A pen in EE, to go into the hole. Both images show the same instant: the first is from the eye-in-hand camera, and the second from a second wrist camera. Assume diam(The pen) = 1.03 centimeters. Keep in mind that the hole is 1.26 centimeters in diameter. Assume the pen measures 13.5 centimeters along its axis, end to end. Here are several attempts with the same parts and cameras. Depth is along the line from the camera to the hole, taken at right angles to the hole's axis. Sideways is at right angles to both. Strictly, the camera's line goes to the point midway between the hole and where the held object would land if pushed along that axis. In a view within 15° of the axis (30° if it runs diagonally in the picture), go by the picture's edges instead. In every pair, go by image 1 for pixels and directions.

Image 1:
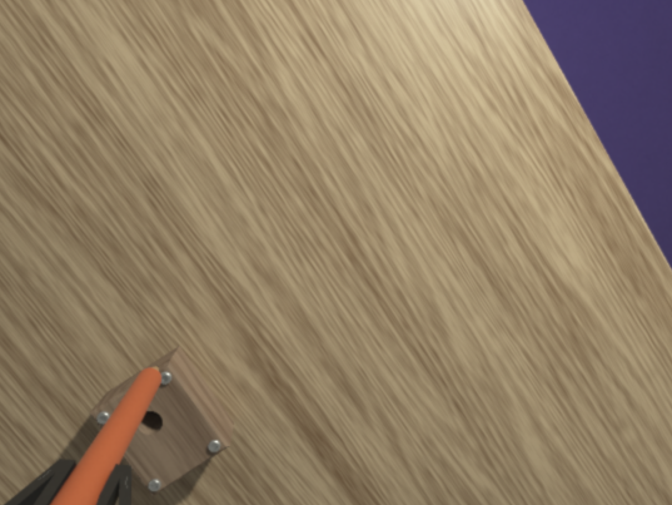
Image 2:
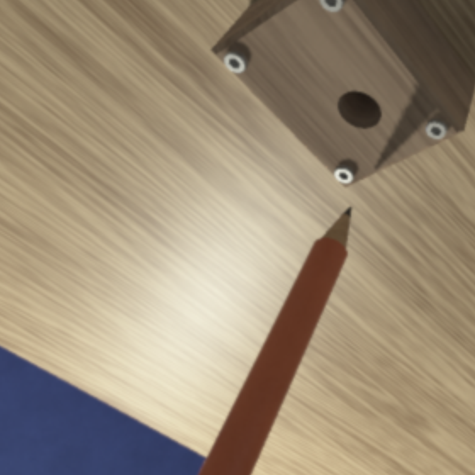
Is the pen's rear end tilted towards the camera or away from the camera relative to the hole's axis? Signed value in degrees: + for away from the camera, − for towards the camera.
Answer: -3

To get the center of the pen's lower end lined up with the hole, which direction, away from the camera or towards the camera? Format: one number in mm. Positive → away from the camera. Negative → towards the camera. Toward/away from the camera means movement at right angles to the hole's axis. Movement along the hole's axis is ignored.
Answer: 30.0
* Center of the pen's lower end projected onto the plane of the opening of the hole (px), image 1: x=160, y=361
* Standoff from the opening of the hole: 7.0 mm

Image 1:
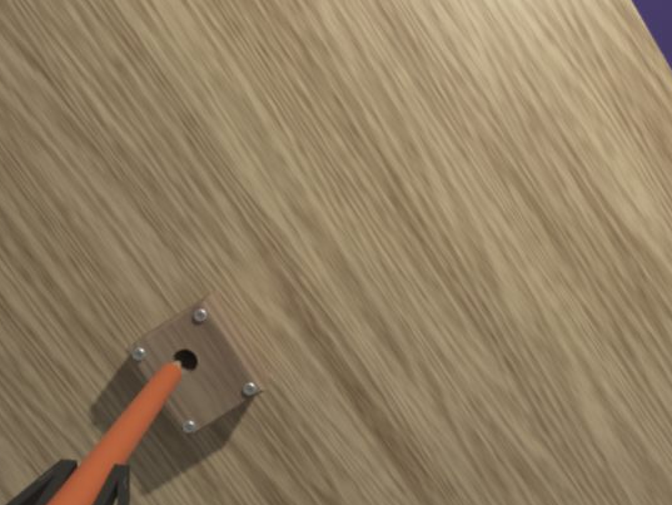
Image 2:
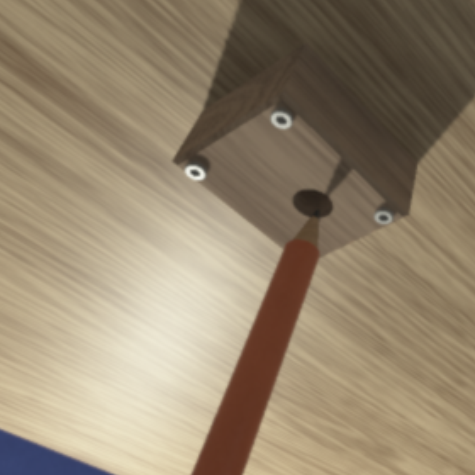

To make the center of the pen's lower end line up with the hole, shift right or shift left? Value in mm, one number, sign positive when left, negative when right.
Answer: -1.8

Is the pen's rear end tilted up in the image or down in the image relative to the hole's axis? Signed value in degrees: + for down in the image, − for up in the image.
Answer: 0

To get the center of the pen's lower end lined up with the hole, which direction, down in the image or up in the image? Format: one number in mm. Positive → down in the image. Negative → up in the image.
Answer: 1.0
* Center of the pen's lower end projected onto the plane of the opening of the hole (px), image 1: x=181, y=359
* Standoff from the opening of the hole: 2.0 mm

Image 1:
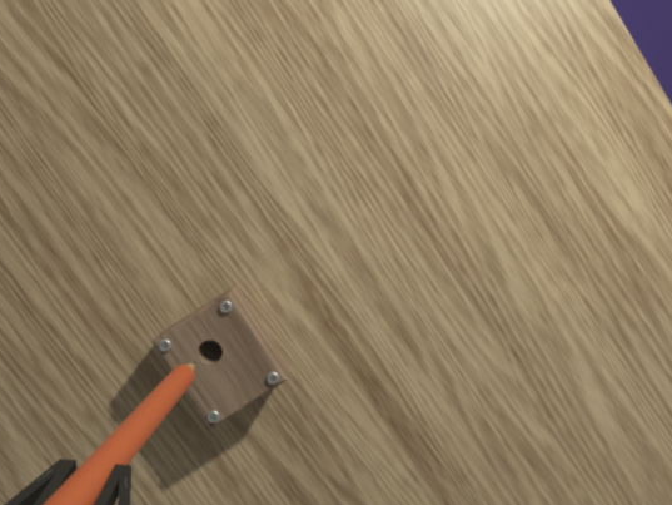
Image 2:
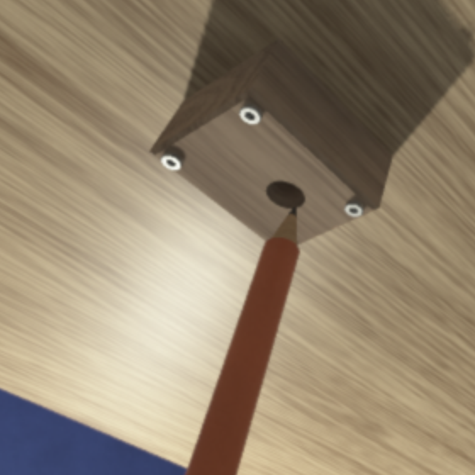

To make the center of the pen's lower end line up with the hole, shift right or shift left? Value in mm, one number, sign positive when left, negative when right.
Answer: -6.0

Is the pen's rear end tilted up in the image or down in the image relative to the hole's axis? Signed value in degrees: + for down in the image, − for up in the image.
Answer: 2

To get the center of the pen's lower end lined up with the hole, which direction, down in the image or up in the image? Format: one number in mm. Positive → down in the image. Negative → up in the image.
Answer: -2.8
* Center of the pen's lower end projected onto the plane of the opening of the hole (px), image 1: x=198, y=357
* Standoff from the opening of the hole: 8.4 mm
